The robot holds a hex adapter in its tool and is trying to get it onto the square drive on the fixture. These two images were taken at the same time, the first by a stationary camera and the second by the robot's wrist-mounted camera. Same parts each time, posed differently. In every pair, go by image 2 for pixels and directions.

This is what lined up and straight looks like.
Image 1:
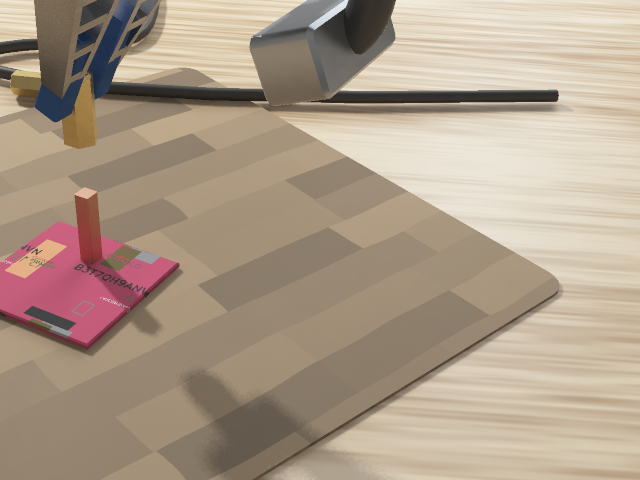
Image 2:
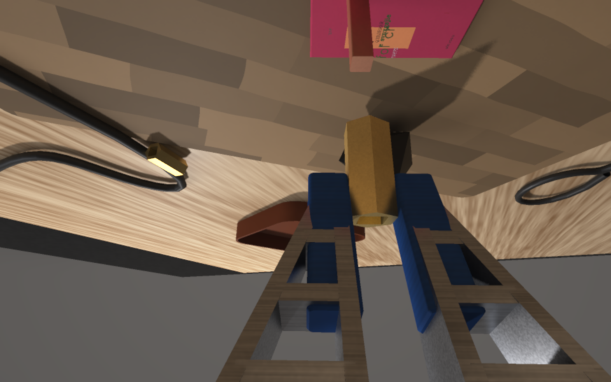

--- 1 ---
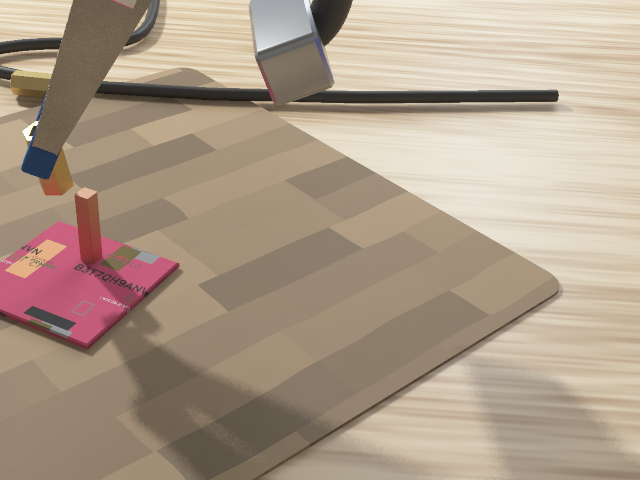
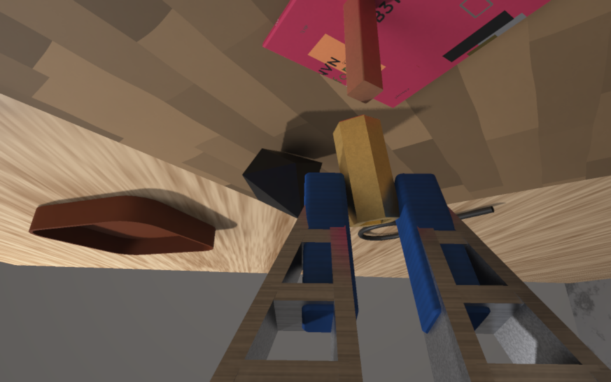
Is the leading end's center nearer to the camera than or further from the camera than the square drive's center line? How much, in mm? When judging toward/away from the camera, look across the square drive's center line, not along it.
Further, 10.1 mm
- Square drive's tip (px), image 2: (364, 92)
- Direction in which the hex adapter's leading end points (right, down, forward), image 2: [-0.15, -0.96, 0.25]

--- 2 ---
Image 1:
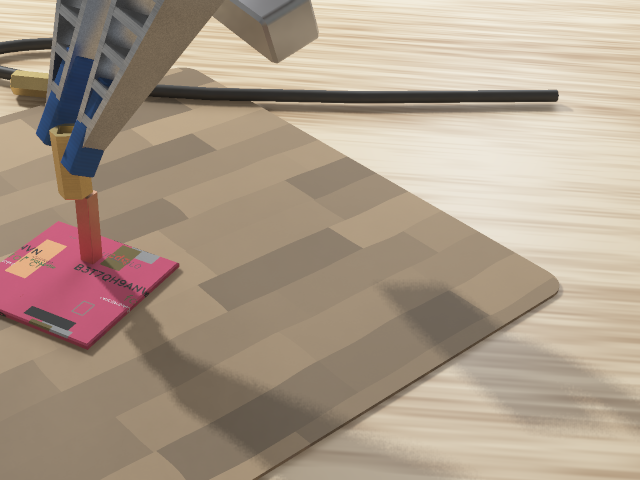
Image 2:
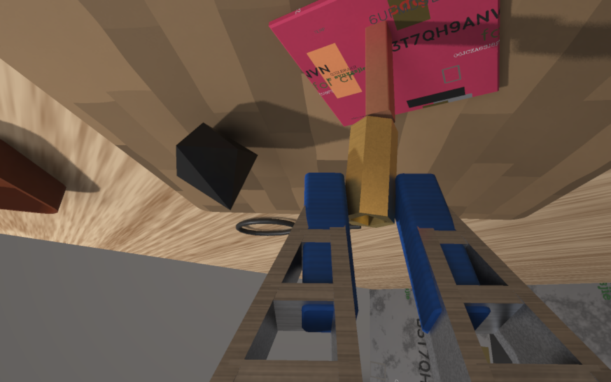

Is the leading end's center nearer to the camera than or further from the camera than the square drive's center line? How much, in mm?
Further, 3.3 mm
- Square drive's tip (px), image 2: (380, 118)
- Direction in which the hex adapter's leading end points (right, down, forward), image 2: [0.13, -0.93, 0.35]

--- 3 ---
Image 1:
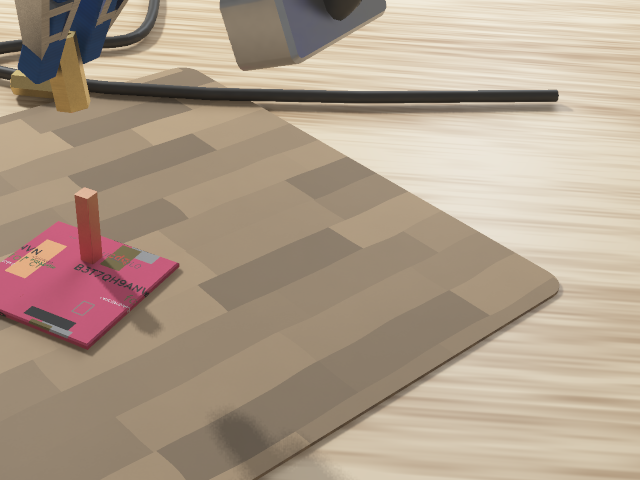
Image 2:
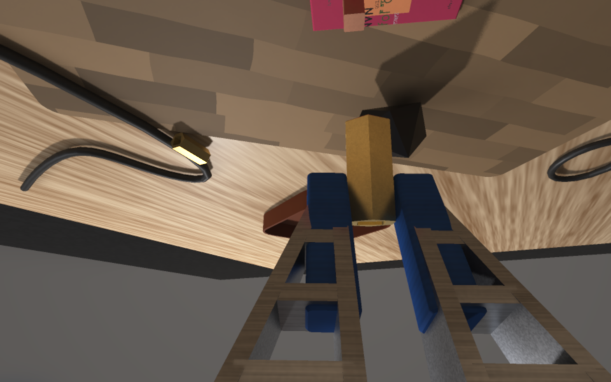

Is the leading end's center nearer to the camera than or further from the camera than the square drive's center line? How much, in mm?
Further, 0.5 mm
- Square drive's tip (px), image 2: (354, 22)
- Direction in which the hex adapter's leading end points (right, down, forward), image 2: [0.00, -0.97, 0.23]

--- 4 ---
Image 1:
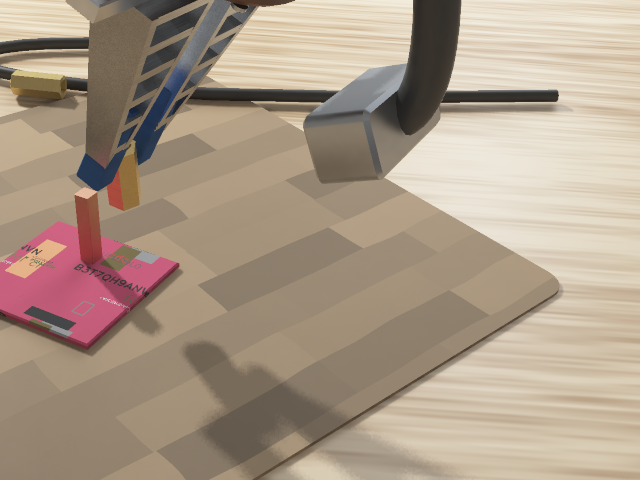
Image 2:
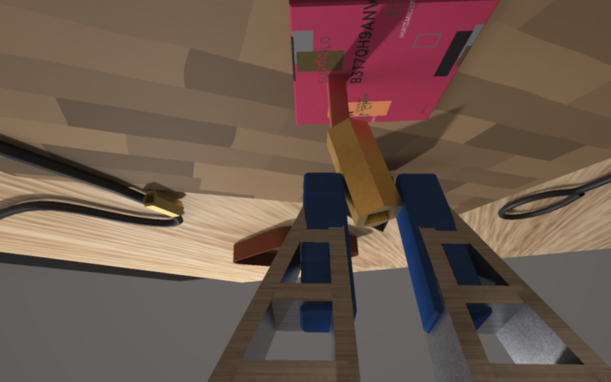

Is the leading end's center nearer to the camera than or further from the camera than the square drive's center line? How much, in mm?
Nearer, 17.7 mm
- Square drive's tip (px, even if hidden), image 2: (342, 154)
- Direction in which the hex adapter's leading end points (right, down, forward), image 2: [-0.25, -0.86, 0.45]

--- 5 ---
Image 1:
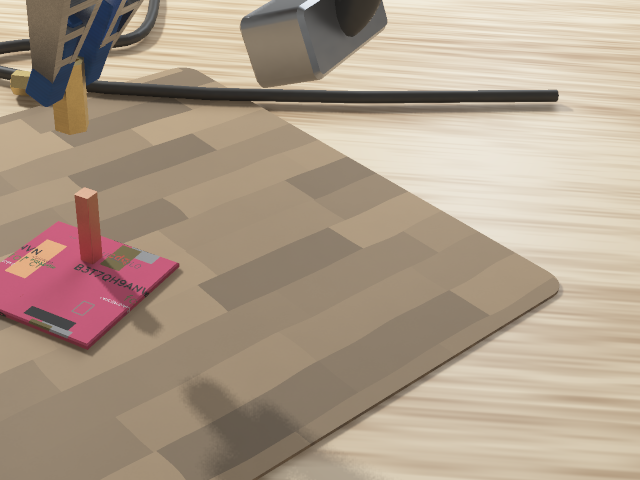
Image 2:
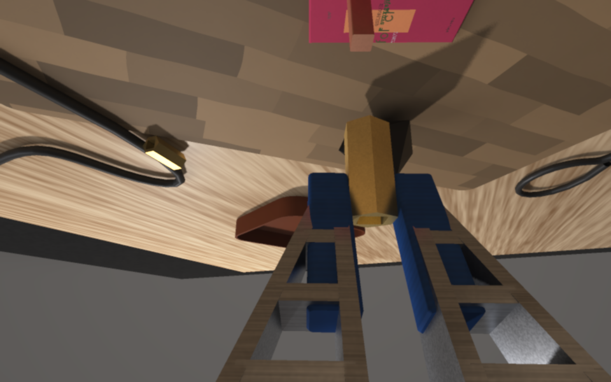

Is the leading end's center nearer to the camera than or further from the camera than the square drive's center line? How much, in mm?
Further, 3.5 mm
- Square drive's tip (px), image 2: (361, 43)
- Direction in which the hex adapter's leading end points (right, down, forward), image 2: [0.01, -0.93, 0.37]
